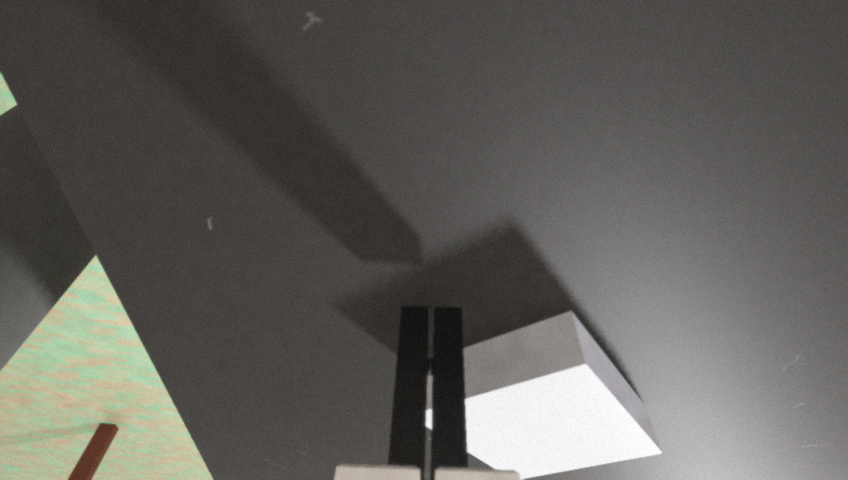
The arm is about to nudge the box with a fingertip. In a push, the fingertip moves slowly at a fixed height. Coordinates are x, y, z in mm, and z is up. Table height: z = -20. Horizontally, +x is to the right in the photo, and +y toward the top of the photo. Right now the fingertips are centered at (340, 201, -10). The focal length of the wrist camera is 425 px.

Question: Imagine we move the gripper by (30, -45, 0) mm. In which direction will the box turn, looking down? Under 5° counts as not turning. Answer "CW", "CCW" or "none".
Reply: none

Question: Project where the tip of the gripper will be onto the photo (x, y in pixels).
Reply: (506, 386)
